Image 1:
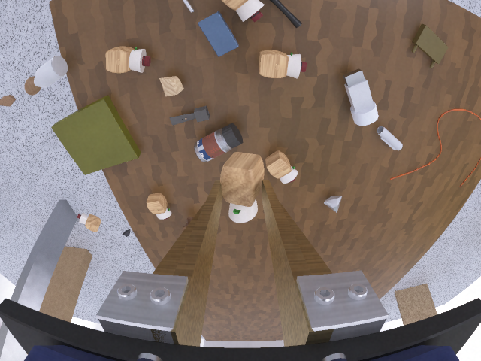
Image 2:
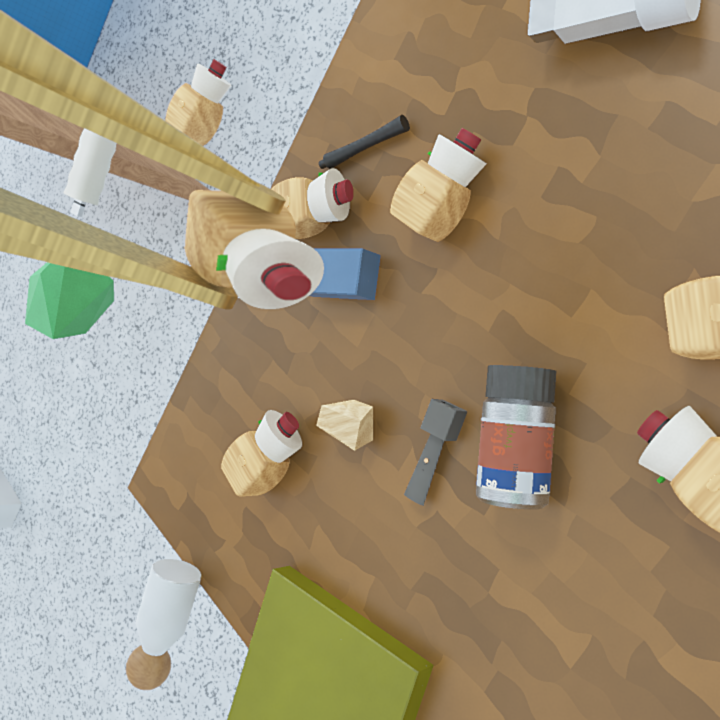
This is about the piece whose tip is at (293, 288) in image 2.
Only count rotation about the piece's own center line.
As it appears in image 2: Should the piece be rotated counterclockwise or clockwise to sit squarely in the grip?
clockwise
